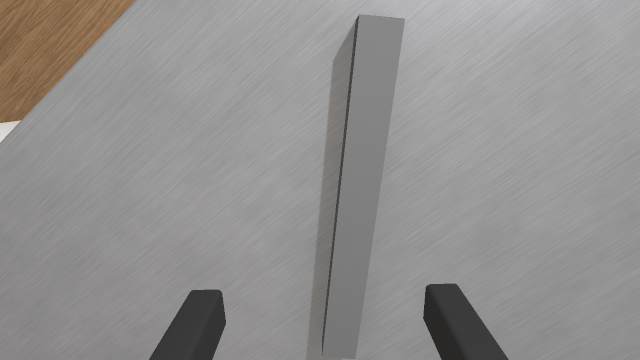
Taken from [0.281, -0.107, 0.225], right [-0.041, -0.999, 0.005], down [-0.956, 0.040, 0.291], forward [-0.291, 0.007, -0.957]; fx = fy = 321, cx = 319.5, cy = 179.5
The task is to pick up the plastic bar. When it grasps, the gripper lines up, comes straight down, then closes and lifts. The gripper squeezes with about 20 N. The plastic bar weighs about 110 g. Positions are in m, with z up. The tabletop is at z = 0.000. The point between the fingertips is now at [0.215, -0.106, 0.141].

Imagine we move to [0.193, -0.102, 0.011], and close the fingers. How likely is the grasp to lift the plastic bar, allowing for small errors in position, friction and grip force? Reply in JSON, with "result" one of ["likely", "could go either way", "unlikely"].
{"result": "unlikely"}

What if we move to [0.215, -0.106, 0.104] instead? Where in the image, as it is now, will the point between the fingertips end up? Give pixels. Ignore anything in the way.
[321, 247]

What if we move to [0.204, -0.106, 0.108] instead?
[323, 274]
